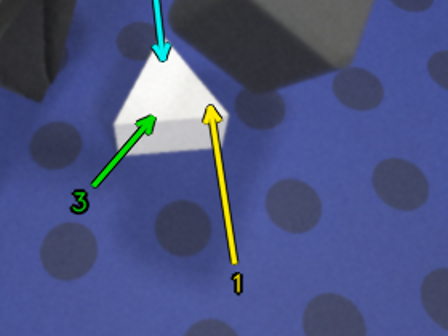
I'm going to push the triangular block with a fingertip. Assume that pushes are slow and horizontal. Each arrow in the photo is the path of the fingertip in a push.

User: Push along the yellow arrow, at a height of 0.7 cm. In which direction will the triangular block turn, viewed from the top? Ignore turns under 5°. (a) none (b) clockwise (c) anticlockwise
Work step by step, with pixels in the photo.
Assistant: The push goes from (234, 262) to (210, 108).
In the photo, it goes mostly up.
The center of mass is at (167, 108). Projected to the push's height, it's at (167, 114).
The push's line passes right of the center of mass.
Pushing up, right of the center of mass, turns it counterclockwise.
Answer: c
